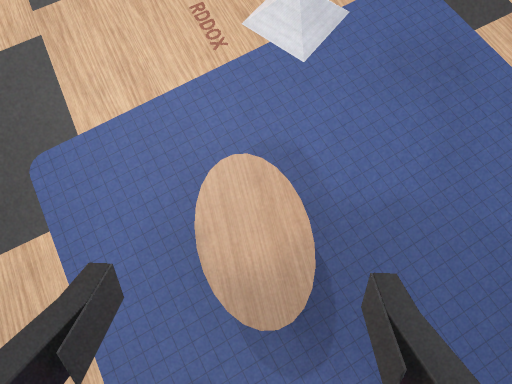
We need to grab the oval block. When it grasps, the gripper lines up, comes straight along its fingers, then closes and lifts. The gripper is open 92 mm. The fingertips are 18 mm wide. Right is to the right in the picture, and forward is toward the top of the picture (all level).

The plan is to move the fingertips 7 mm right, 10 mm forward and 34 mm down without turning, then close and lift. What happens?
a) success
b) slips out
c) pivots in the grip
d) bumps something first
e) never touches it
a

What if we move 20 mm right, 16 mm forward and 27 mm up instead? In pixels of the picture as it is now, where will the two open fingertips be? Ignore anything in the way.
(149, 224) and (454, 233)

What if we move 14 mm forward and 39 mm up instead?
(61, 225) and (404, 235)

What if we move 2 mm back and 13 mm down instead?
(132, 288) and (356, 296)

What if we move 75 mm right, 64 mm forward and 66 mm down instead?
(295, 179) and (443, 183)
